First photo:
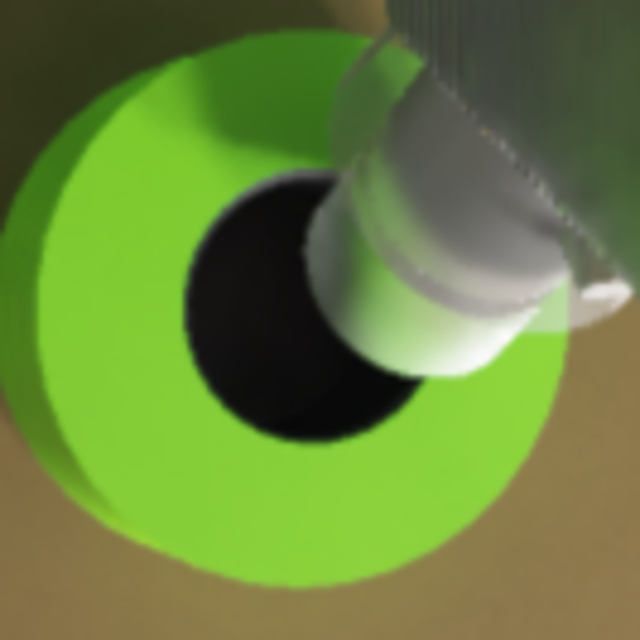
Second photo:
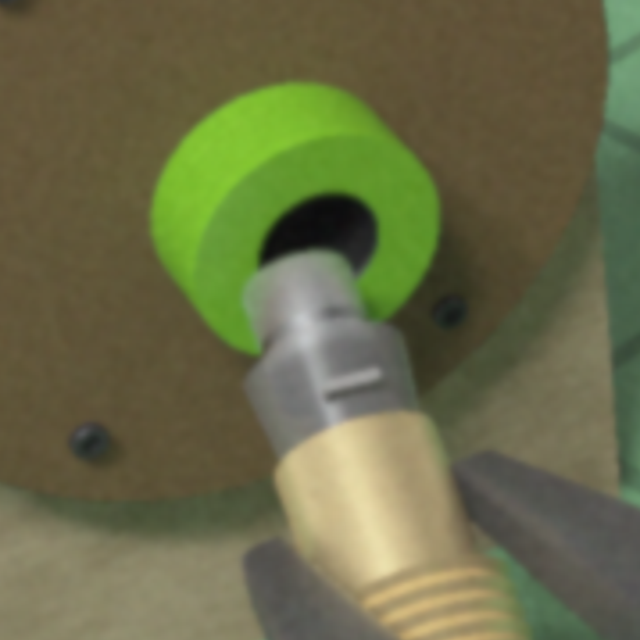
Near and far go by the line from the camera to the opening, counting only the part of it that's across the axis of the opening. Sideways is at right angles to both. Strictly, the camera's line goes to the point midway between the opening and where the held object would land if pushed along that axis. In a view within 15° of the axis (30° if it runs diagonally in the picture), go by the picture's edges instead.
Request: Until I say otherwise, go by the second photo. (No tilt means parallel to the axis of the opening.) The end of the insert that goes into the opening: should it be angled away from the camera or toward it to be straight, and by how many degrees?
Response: Away from the camera, 23°
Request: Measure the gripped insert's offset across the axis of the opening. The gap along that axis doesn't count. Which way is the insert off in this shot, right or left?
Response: It's off to the left.
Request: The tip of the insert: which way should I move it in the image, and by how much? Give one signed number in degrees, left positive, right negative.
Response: 18°
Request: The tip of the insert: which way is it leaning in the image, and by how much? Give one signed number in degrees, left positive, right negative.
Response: -18°
